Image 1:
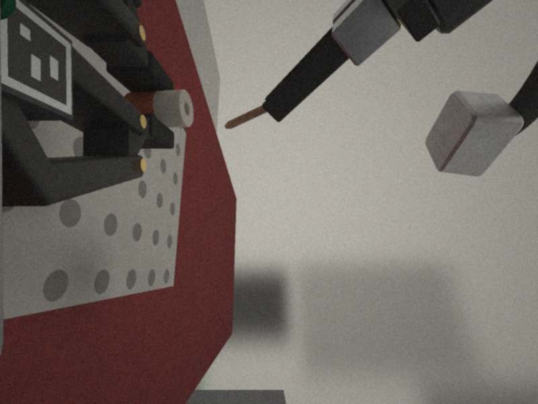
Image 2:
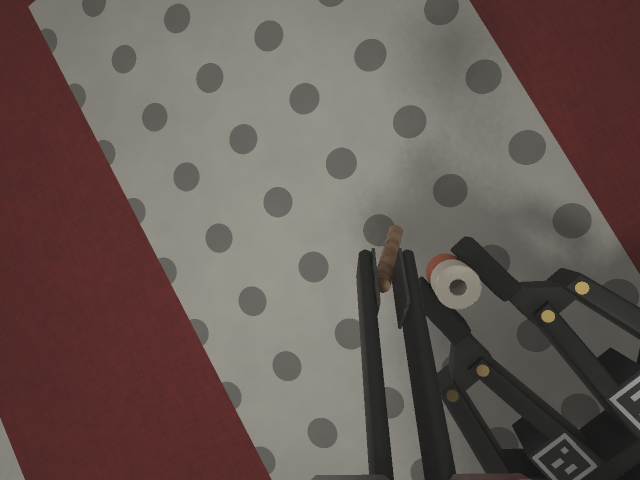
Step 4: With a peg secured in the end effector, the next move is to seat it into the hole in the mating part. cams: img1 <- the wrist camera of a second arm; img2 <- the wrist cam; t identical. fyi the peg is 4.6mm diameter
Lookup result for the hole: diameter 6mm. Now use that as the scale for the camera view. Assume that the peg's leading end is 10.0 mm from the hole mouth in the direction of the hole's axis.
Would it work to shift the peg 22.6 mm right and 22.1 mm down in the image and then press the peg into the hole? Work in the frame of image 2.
No. Swing the peg's rear end 9 degrees right and 19 degrees up in the image, pivoting on its tip. Then make that move, and slide it straight in.
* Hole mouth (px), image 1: (187, 108)
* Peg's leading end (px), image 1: (225, 127)
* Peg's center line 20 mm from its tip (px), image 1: (256, 112)
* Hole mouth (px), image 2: (458, 287)
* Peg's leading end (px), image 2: (396, 227)
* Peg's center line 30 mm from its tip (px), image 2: (384, 275)
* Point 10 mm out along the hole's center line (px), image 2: (464, 295)
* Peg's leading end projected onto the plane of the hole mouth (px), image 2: (395, 225)
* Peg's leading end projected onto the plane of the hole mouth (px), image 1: (208, 127)
